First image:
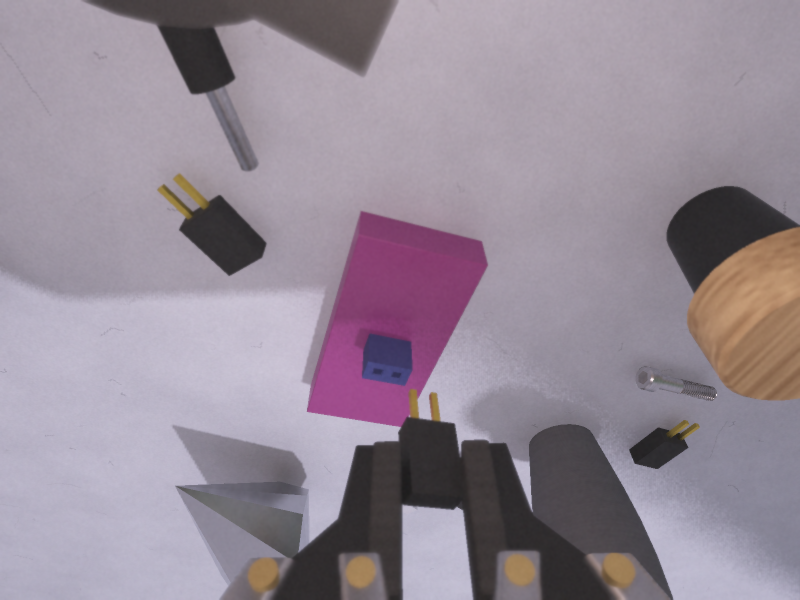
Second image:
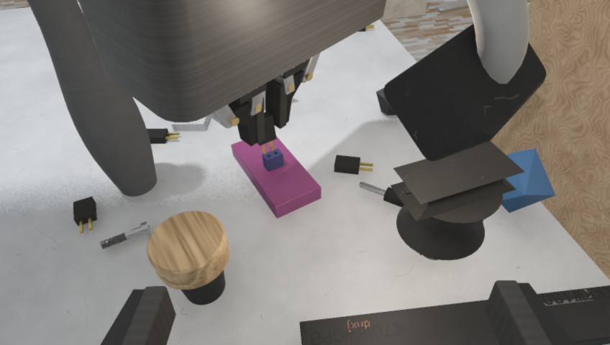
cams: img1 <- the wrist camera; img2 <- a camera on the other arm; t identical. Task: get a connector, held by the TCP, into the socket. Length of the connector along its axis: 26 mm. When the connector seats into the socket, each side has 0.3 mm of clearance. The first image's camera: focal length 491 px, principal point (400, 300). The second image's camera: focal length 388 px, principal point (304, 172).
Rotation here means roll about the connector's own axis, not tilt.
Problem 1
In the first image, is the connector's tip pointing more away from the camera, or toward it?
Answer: Away
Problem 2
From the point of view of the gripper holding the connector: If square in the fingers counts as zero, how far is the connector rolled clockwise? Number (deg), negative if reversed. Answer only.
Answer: +19.2
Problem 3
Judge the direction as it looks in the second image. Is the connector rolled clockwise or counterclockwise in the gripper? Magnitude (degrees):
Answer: 19.2° clockwise
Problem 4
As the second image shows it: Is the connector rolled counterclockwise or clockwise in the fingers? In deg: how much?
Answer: 19.2° clockwise
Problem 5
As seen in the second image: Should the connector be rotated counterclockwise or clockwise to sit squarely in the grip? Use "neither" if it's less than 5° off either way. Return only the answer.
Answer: Counterclockwise
